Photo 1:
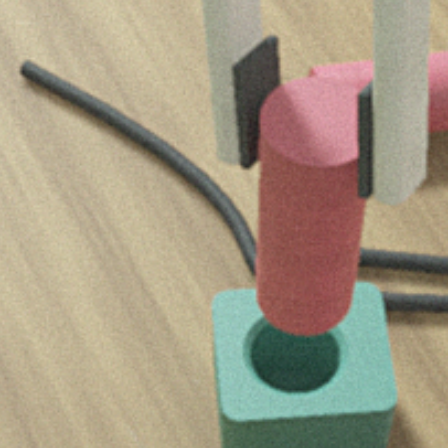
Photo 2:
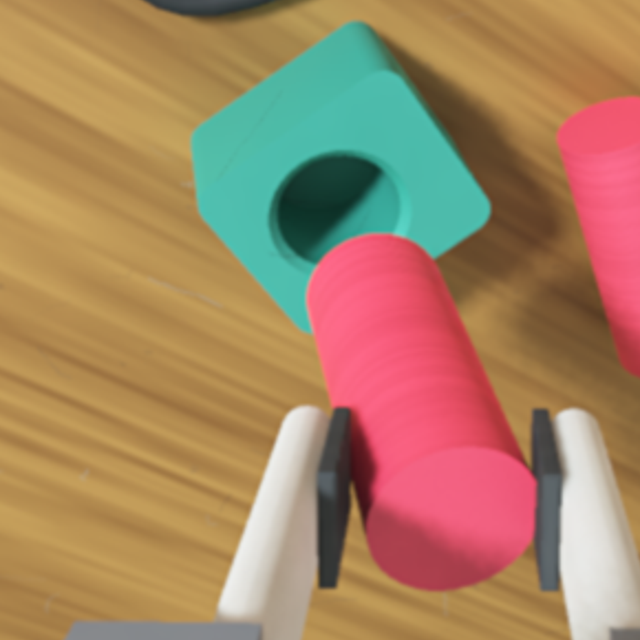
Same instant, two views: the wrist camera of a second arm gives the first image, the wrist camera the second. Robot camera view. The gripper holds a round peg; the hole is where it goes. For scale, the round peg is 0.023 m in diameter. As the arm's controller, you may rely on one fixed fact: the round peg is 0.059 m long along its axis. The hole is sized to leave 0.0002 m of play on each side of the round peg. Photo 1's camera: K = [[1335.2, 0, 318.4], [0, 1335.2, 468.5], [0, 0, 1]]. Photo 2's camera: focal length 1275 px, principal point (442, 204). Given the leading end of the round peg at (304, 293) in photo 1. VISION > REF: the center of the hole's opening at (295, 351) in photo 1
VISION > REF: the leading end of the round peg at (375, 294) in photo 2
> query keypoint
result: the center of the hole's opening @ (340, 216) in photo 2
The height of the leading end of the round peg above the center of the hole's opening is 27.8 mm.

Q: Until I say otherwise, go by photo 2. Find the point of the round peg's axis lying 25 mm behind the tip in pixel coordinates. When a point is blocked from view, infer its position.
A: (403, 376)
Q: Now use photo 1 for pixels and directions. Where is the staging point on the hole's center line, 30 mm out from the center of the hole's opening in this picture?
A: (301, 282)
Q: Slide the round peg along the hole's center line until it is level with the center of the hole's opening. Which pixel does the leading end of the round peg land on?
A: (299, 357)
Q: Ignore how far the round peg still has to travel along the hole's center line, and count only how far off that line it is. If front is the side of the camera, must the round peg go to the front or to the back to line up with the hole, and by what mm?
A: To the back, 2 mm.
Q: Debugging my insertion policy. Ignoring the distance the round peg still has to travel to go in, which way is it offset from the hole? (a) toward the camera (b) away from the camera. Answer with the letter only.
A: a
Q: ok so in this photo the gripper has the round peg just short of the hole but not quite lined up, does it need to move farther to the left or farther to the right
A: farther to the left
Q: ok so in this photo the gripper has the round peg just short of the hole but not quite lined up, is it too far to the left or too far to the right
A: too far to the right
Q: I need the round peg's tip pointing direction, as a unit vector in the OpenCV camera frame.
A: [-0.06, 0.46, 0.89]
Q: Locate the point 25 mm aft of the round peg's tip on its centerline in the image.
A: (309, 227)
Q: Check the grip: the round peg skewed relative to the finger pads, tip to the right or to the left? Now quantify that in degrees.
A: left, 13°
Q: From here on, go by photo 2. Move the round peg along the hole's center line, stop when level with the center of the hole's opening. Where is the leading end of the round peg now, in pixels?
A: (349, 221)
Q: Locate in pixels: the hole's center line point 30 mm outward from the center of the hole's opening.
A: (367, 295)
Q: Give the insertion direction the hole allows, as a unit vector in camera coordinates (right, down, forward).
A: [-0.22, -0.43, 0.88]
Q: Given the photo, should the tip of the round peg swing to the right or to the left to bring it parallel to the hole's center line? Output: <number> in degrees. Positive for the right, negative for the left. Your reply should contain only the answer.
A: 0
